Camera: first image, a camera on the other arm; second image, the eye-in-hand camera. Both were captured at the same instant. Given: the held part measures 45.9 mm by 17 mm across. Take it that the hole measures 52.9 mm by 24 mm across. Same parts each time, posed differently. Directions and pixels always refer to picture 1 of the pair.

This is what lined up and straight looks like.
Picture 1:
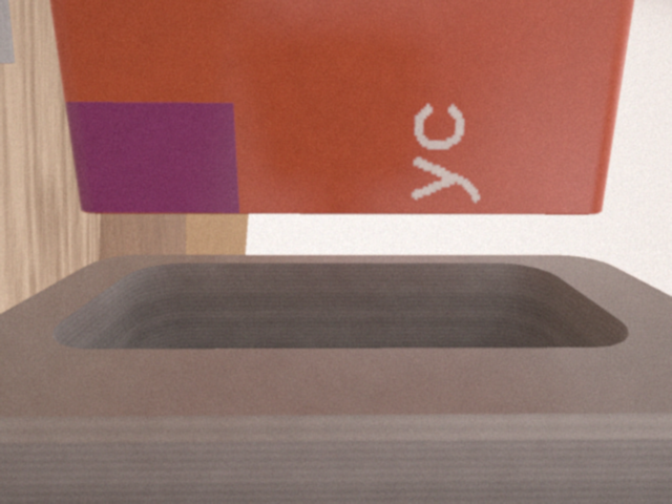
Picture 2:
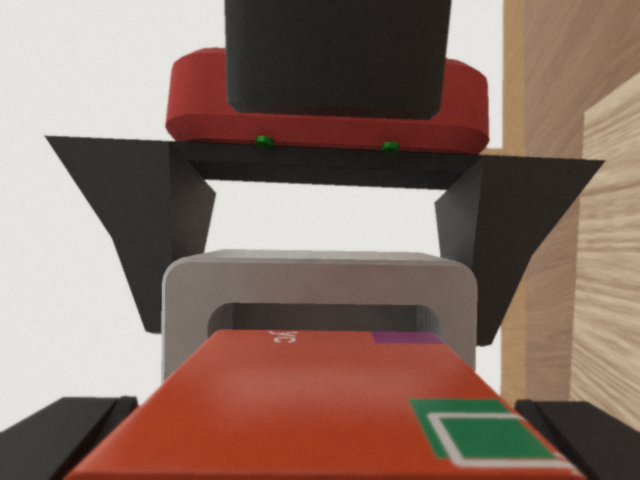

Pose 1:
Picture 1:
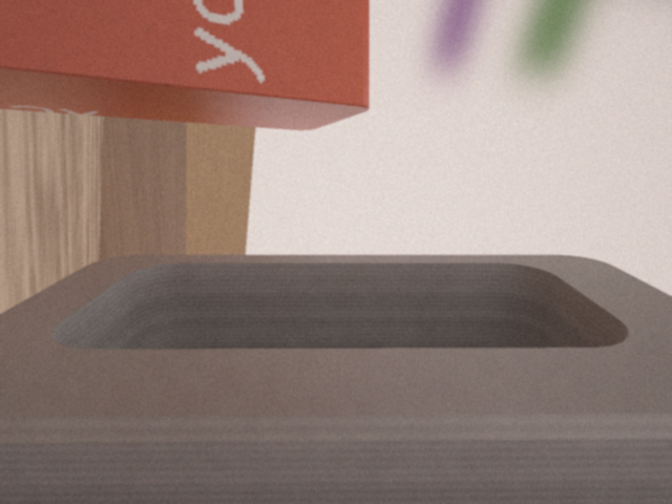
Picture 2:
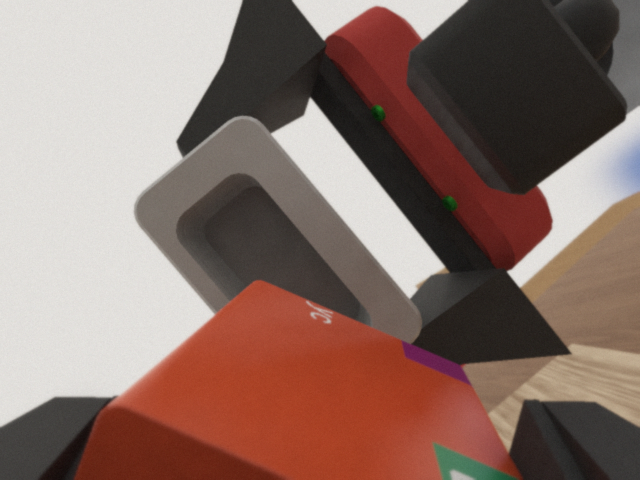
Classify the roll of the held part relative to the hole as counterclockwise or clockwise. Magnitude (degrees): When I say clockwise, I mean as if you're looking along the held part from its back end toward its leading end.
Counterclockwise, 27°
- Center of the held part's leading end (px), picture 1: [116, 102]
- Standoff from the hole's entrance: 19.8 mm

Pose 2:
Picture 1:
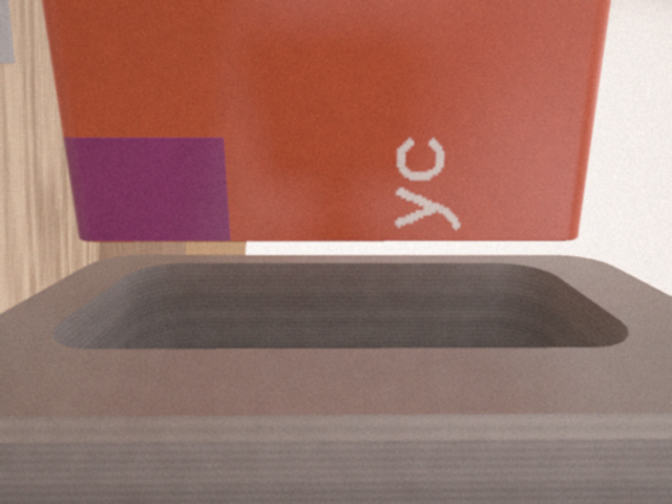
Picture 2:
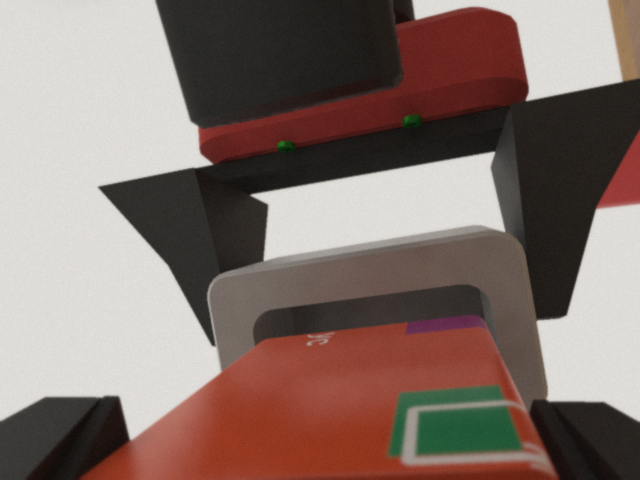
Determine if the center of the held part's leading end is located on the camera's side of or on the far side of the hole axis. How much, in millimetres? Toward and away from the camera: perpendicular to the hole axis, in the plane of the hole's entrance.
Far side, 1.1 mm
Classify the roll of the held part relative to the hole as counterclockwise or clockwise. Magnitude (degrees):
0°
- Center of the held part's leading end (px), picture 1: [332, 222]
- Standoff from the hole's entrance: 7.9 mm

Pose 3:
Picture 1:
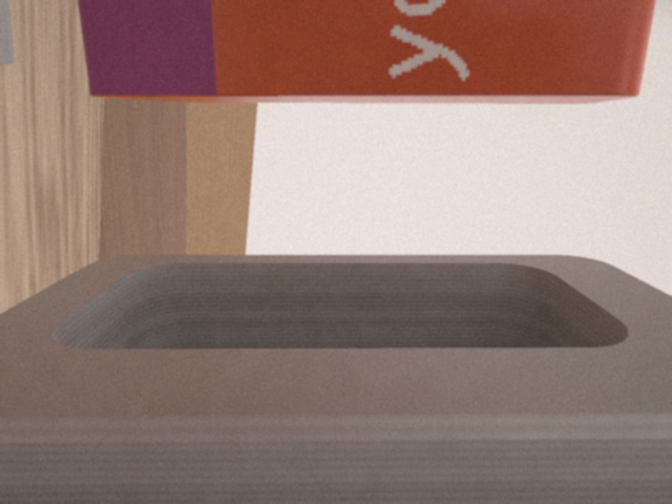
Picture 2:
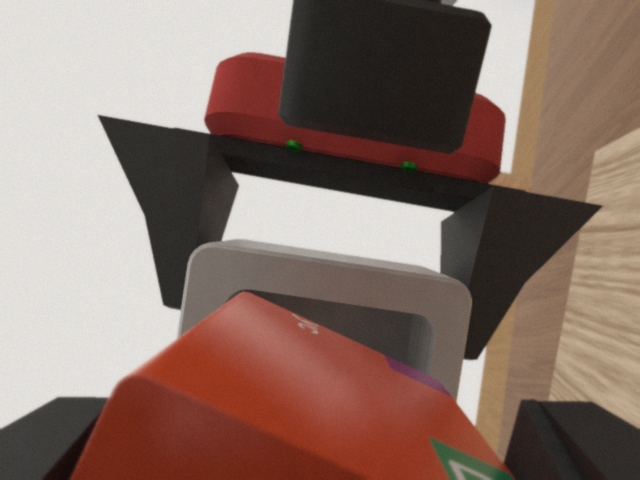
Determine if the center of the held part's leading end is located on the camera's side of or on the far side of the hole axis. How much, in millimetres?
Camera's side, 0.7 mm
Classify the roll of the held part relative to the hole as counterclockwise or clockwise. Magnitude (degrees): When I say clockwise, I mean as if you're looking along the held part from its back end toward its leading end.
Clockwise, 16°
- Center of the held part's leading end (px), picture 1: [346, 100]
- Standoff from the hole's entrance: 20.2 mm

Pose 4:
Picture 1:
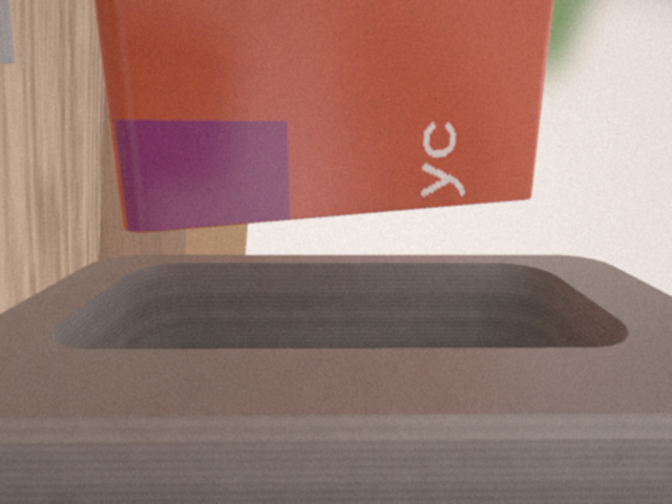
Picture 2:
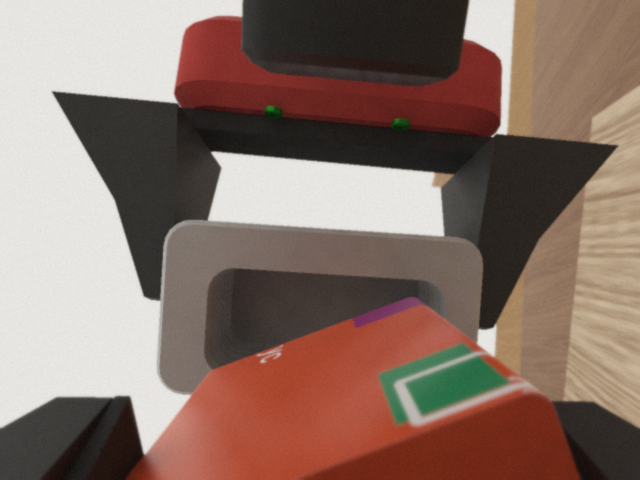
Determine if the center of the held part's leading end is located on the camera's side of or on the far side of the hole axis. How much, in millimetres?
Far side, 6.8 mm
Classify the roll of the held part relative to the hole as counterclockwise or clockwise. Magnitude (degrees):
Counterclockwise, 24°
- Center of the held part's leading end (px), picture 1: [339, 200]
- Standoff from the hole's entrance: 9.3 mm
